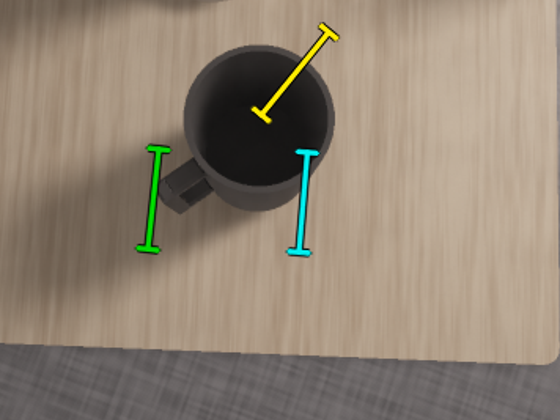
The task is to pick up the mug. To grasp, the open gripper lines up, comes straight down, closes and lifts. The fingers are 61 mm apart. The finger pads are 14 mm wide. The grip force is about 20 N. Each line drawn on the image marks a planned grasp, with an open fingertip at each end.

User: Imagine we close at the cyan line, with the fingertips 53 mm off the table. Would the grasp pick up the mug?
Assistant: No.
